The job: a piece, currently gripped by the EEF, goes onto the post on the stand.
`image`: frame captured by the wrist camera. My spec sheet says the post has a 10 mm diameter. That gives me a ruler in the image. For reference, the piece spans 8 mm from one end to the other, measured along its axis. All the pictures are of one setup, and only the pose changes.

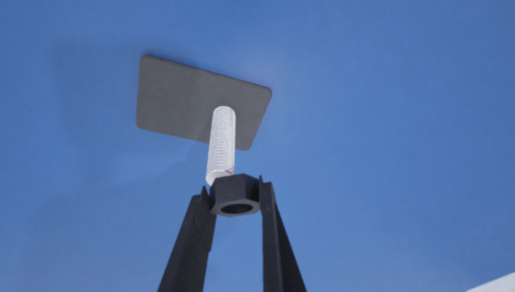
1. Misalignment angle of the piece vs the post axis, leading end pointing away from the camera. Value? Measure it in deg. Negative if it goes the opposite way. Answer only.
-18
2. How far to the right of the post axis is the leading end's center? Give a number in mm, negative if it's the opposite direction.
5.4
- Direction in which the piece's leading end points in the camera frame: [-0.10, -0.86, 0.50]
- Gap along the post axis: 3.2 mm

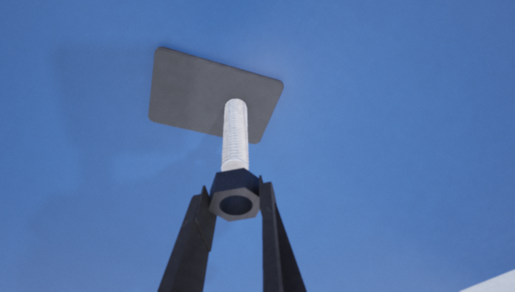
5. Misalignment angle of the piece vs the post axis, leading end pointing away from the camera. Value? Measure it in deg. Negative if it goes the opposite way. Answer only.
0
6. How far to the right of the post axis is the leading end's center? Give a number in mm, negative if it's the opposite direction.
0.5
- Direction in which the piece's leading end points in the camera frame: [-0.05, -0.66, 0.75]
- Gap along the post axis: 5.8 mm

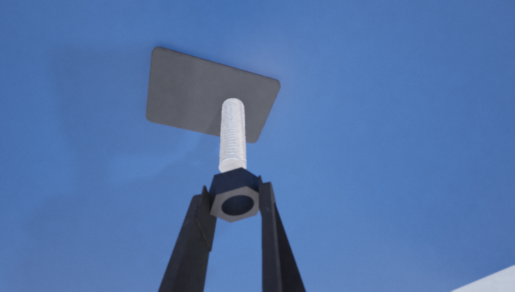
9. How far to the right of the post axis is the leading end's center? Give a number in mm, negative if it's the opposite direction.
0.5
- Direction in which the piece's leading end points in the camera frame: [-0.21, -0.65, 0.73]
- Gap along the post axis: 6.5 mm

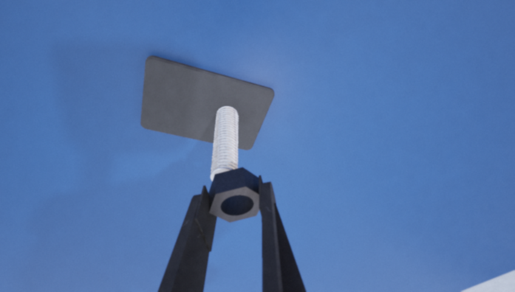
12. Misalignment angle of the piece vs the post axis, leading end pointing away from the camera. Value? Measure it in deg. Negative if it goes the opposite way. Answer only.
1
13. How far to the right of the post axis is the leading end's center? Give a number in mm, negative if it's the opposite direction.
3.9
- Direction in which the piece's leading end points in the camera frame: [-0.16, -0.65, 0.74]
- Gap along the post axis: 4.8 mm

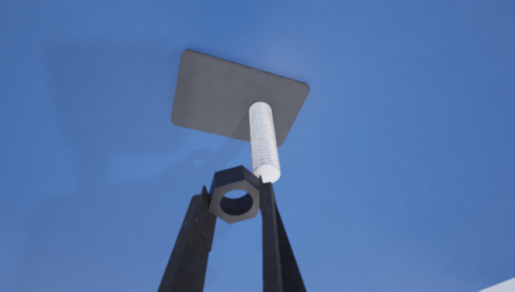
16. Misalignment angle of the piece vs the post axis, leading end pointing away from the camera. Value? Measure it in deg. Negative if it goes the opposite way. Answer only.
12
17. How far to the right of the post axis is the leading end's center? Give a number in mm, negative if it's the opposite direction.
-11.0
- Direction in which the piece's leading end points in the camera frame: [-0.15, -0.49, 0.86]
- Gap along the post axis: 2.1 mm

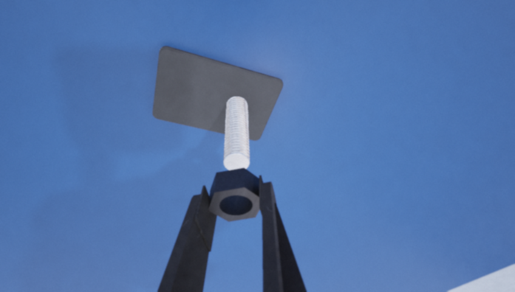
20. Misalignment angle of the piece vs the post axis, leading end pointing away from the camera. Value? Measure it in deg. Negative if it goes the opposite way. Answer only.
0
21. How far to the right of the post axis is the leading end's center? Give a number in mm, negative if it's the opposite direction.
0.0
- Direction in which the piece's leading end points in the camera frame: [-0.05, -0.66, 0.75]
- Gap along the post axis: 10.4 mm

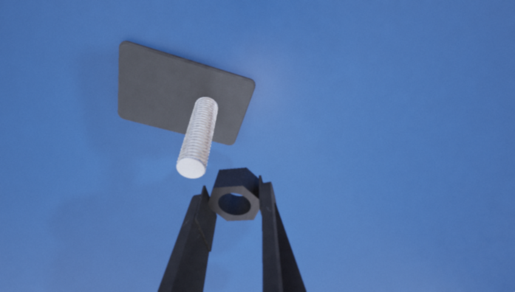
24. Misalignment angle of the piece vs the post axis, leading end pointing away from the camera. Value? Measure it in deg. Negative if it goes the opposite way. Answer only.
1
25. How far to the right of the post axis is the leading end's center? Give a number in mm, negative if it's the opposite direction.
16.6
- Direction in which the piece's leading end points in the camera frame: [0.09, -0.61, 0.79]
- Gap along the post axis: 2.3 mm

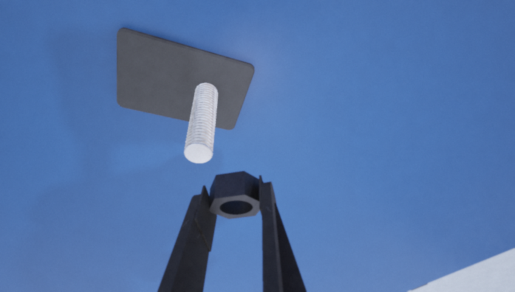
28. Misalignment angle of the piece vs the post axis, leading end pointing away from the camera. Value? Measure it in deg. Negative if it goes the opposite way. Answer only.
-9
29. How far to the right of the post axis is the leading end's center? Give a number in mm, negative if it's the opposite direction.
13.4
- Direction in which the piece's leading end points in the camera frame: [-0.05, -0.79, 0.61]
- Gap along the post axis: 9.0 mm
